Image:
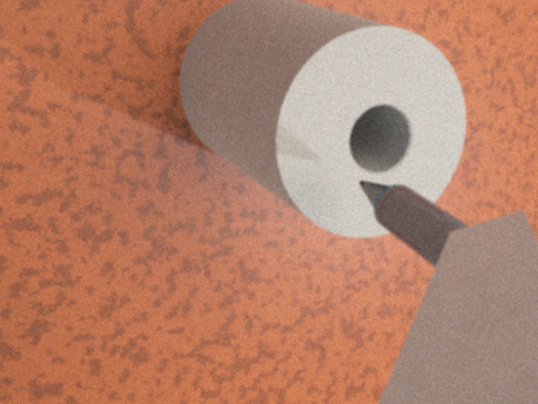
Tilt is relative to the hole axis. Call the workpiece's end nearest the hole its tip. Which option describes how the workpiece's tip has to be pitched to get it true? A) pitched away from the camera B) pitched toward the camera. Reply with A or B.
B
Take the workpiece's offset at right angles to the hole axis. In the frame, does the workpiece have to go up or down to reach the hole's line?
It has to go up in the frame.
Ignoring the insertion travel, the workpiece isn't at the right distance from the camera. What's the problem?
It's too close to the camera.
